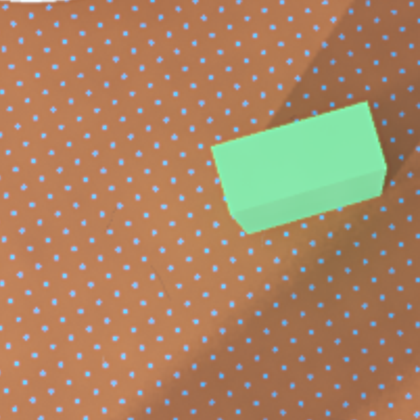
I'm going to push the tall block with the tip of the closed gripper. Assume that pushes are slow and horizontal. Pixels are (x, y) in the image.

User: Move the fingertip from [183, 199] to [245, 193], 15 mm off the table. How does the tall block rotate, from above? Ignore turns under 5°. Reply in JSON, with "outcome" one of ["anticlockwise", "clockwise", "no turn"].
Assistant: {"outcome": "no turn"}
